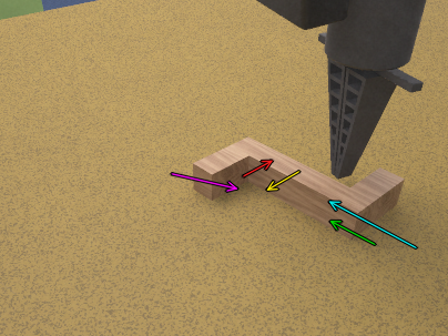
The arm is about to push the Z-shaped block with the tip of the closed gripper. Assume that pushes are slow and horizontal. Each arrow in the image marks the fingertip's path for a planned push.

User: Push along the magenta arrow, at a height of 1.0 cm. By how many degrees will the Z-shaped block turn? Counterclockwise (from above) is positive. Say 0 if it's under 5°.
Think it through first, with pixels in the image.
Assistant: The push goes from (171, 173) to (236, 188).
In the image, it goes mostly right.
The center of mass is at (295, 184).
The push's line passes below the center of mass.
Pushing right, below the center of mass, turns it counterclockwise.
Answer: 9
